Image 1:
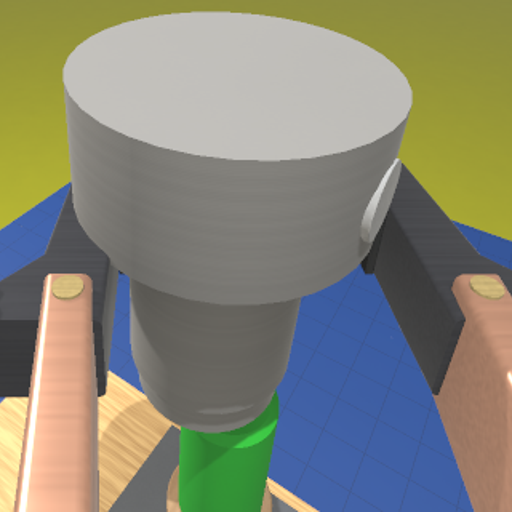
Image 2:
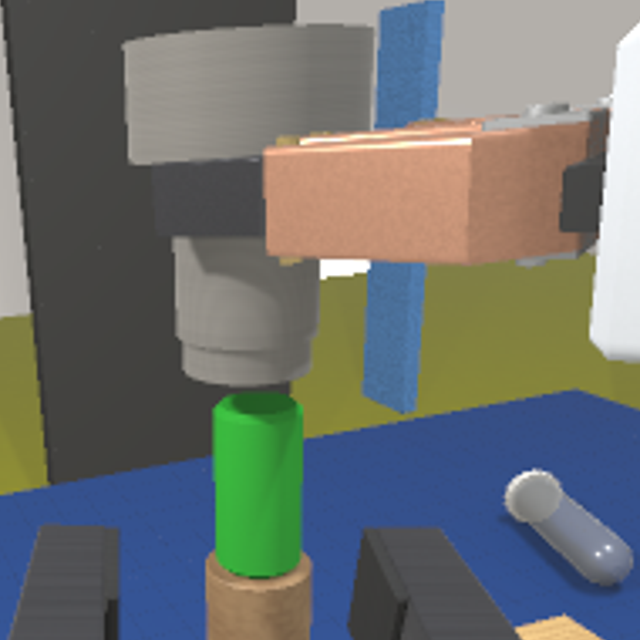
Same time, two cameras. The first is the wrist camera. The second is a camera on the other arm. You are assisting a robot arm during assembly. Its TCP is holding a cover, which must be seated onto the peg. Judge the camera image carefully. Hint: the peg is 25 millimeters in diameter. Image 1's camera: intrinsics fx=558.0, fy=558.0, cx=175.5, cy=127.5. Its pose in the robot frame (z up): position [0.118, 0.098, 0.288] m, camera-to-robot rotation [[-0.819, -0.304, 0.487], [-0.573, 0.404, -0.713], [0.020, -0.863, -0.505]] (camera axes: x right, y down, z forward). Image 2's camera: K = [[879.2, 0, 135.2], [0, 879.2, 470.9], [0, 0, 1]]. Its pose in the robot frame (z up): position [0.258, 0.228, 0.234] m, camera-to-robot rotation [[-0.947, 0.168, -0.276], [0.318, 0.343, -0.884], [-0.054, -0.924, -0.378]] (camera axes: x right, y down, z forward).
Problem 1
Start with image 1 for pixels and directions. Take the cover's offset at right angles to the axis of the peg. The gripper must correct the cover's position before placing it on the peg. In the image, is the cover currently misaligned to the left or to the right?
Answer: To the left
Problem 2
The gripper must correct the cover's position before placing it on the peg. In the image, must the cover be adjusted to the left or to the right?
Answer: To the right
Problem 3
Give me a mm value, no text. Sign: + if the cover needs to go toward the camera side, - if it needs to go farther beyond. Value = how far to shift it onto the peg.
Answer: -1
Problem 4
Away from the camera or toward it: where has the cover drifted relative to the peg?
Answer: Toward it
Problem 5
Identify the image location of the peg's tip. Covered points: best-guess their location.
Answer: (231, 394)
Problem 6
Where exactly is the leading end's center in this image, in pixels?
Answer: (207, 366)
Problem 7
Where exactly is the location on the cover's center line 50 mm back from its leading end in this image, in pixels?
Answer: (221, 203)
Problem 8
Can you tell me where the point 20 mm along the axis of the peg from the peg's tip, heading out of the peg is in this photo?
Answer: (236, 342)
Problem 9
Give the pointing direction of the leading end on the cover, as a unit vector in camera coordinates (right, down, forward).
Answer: [-0.03, 0.86, 0.51]
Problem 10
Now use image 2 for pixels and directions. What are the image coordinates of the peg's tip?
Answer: (258, 402)
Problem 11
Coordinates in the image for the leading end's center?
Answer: (247, 368)
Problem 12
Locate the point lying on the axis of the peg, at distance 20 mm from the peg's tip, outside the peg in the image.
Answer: (258, 332)
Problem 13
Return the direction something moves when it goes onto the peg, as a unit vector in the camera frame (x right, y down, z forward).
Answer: [0.05, 0.92, 0.38]
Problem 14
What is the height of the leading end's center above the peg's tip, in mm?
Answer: 12 mm
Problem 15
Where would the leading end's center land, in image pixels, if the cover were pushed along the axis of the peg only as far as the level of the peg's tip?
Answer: (247, 409)
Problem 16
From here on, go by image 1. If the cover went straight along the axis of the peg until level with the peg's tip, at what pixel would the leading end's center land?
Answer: (205, 395)
